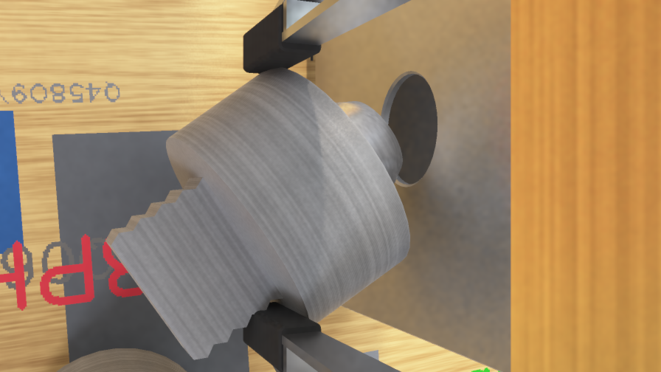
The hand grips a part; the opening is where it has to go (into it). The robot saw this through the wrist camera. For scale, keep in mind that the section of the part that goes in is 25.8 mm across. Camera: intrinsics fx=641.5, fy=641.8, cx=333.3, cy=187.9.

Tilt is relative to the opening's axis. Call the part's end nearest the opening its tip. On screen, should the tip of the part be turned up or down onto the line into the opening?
down
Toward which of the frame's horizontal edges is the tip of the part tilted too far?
Toward the top edge
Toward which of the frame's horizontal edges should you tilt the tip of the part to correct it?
Toward the bottom edge
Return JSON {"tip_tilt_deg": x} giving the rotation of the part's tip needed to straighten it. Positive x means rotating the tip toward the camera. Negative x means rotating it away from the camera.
{"tip_tilt_deg": 4}
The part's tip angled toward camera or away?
away
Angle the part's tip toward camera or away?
toward
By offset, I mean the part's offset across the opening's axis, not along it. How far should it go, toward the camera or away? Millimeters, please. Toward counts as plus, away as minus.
+2 mm
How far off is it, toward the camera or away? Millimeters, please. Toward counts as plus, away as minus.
-2 mm
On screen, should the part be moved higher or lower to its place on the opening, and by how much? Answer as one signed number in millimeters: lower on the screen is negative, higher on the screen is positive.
+2 mm
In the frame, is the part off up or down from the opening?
down
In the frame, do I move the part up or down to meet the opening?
up
